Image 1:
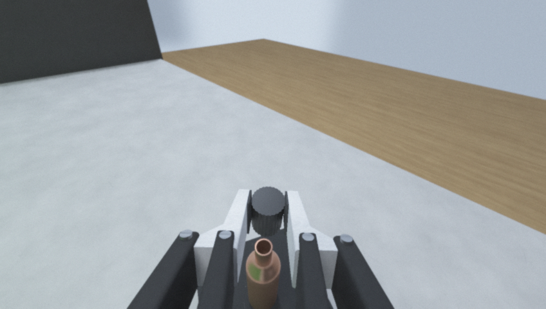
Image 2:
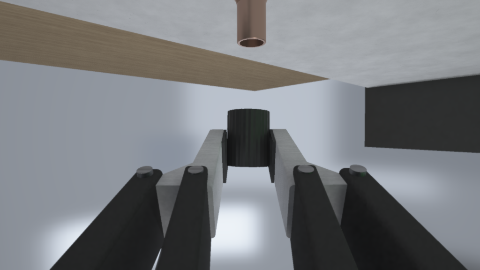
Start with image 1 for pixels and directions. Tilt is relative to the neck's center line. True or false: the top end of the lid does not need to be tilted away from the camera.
False
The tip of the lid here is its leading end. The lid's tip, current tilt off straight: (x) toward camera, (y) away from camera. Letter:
y
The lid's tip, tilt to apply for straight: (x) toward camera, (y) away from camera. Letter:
x
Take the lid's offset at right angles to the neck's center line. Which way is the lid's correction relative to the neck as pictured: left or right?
Left
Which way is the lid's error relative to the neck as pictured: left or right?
Right
